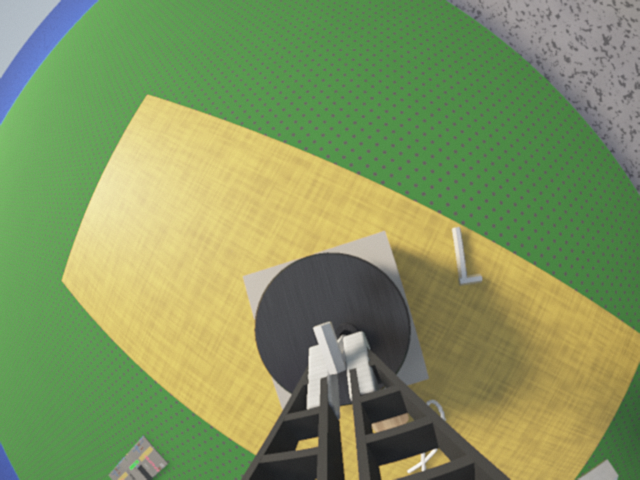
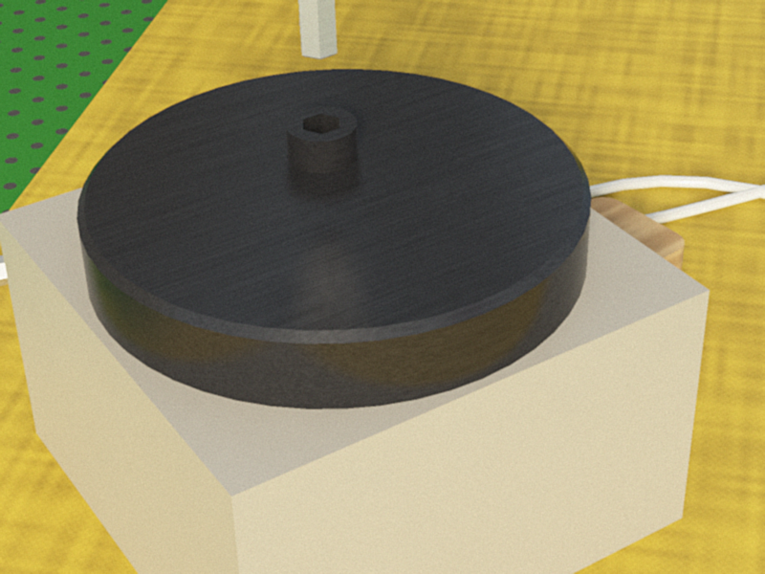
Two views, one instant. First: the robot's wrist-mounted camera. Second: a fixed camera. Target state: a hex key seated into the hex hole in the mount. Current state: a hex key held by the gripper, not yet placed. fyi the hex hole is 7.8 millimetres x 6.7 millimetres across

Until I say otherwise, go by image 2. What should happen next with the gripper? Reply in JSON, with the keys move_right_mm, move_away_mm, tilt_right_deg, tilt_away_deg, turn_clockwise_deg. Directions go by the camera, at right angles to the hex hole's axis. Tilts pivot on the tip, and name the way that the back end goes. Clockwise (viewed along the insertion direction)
{"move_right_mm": -0.2, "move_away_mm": -0.9, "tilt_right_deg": 0, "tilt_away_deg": -1, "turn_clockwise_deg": 2}
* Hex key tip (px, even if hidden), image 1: (345, 341)
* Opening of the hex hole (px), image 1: (346, 336)
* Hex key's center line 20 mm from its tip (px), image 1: (341, 349)
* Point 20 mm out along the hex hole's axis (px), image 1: (342, 342)
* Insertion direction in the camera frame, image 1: [0.18, 0.14, 0.97]
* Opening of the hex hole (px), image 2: (321, 123)
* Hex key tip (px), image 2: (319, 51)
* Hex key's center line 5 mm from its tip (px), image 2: (317, 26)
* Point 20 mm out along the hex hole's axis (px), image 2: (316, 24)
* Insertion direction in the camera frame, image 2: [0.02, 0.82, 0.57]
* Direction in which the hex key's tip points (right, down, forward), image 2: [0.03, 0.83, 0.56]
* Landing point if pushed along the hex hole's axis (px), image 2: (322, 121)
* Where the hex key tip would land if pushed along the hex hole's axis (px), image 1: (347, 336)
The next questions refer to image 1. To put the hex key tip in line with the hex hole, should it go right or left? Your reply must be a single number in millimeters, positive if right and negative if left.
-0.8
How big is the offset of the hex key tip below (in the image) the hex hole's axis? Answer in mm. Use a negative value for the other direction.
0.4
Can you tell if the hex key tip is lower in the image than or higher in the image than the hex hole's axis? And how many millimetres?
0.4 mm lower
